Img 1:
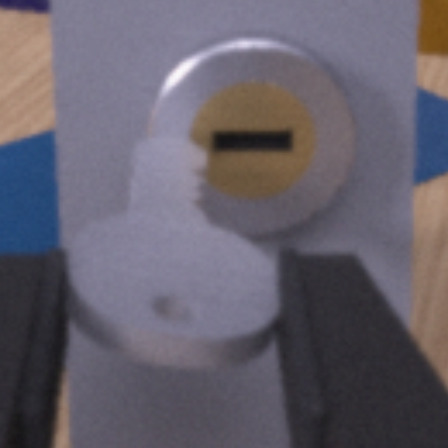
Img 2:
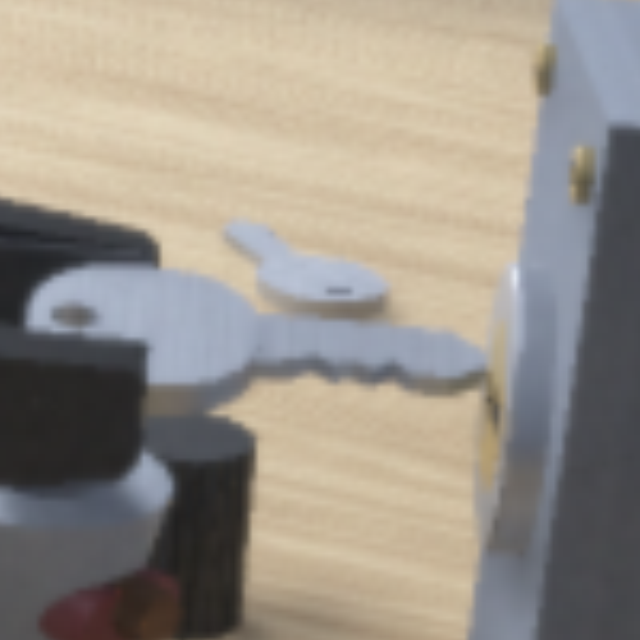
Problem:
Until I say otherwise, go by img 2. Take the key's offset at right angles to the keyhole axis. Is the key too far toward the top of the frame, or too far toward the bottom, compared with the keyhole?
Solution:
Too far toward the top
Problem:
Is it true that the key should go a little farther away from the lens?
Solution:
No
